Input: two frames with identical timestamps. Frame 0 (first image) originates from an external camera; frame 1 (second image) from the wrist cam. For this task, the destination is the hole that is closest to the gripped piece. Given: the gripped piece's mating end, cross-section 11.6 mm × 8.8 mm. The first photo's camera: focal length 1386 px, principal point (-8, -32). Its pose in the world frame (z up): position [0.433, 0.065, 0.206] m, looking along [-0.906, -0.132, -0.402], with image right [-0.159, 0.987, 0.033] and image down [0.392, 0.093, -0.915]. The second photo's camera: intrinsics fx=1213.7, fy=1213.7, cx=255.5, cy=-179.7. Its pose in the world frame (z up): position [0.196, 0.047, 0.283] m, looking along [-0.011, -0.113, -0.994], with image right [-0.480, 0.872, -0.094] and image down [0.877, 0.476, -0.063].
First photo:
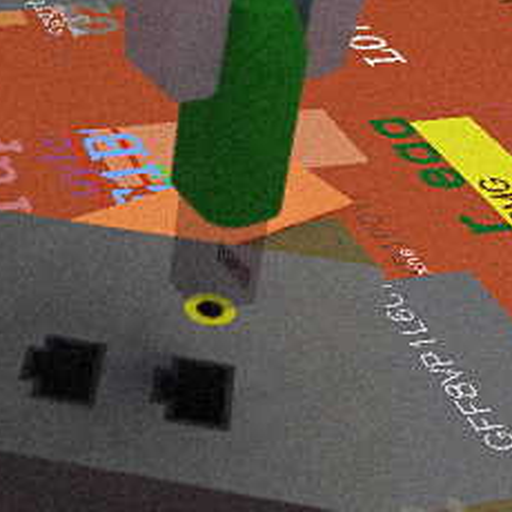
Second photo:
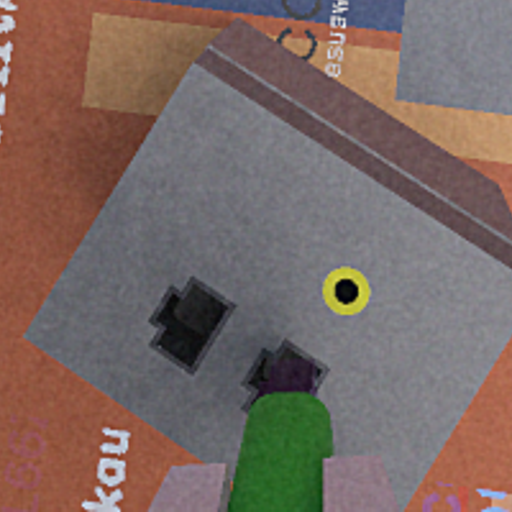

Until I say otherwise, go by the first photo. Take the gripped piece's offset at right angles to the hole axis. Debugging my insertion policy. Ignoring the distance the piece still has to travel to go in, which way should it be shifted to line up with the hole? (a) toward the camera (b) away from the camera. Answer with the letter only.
a
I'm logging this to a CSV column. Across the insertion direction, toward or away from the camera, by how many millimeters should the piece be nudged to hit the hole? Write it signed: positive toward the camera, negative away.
5.6
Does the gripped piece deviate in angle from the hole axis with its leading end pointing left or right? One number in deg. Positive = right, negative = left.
-1.5
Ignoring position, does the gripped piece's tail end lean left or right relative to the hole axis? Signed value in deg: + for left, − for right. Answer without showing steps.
-1.5
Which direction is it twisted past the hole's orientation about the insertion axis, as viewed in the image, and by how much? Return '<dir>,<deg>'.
counterclockwise,36.6
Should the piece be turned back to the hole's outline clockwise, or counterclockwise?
clockwise
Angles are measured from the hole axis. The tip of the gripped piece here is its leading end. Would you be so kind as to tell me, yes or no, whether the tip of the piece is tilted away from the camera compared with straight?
Yes
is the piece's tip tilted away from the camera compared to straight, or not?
yes
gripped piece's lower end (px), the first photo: (211, 283)
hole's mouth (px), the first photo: (200, 392)
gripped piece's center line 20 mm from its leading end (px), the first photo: (229, 164)
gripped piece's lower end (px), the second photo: (297, 395)
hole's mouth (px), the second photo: (285, 389)
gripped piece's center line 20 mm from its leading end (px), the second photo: (288, 461)
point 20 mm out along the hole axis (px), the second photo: (276, 442)
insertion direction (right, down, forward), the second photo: [0.09, 0.06, 0.99]
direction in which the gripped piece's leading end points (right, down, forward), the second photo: [0.09, 0.01, 1.00]
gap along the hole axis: 14.6 mm
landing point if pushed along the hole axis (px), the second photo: (302, 360)
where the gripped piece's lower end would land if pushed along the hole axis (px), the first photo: (202, 366)
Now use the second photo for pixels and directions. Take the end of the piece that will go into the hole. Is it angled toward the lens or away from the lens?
Toward the lens
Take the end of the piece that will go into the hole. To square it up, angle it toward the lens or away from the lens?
Away from the lens
